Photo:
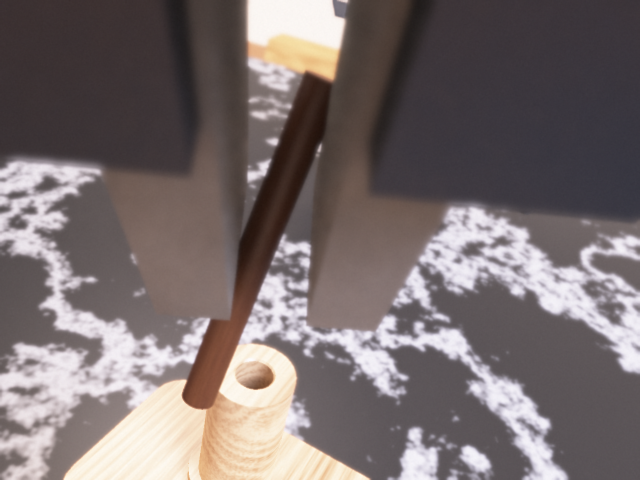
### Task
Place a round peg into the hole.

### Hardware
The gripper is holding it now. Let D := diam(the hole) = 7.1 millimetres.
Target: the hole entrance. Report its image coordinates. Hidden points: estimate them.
(254, 373)
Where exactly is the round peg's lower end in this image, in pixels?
(198, 397)
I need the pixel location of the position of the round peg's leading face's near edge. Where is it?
(196, 408)
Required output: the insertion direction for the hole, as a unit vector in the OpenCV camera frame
[-0.20, 0.83, 0.51]
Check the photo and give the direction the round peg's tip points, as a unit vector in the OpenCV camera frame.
[-0.38, 0.86, 0.33]
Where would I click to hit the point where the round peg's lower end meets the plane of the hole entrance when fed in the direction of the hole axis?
(196, 407)
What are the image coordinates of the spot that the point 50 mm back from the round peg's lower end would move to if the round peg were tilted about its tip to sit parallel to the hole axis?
(236, 104)
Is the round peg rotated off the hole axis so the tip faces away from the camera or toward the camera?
toward
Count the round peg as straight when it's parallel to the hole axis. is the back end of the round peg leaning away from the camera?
yes
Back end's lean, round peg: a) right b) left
a
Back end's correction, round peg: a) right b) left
b
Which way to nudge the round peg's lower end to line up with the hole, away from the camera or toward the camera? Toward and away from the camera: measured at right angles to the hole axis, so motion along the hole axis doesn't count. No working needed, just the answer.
away
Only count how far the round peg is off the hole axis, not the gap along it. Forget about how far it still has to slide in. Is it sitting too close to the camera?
Yes
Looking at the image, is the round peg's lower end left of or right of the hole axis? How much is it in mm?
left, 8.9 mm
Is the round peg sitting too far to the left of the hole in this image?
Yes
